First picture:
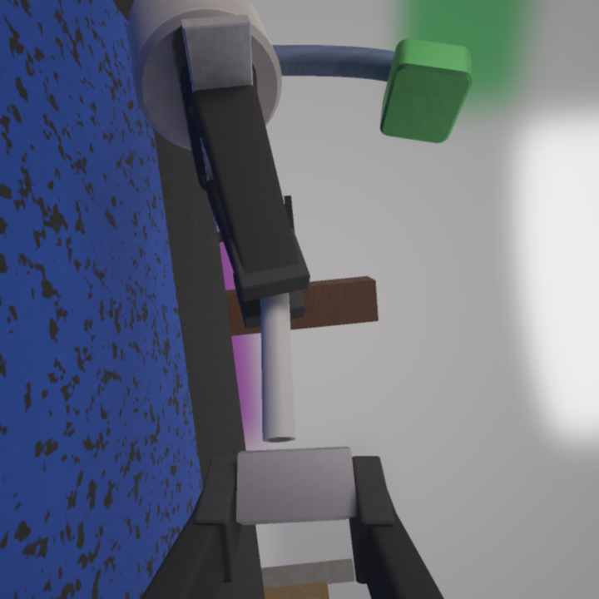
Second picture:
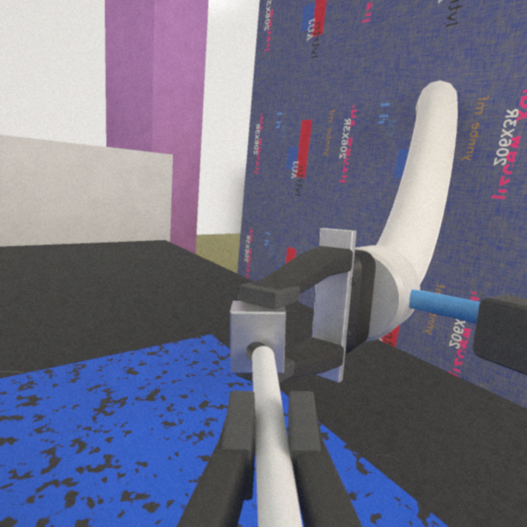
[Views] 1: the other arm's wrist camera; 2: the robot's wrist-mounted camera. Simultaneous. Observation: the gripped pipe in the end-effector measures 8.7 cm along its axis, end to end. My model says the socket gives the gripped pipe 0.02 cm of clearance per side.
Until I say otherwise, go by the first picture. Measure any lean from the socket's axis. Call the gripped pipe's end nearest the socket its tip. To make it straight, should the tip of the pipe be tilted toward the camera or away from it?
The tip should be tilted 3° toward the camera.
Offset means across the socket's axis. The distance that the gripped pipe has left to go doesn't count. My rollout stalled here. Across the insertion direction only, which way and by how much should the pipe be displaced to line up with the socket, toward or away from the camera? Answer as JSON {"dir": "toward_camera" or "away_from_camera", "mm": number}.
{"dir": "away_from_camera", "mm": 2.8}
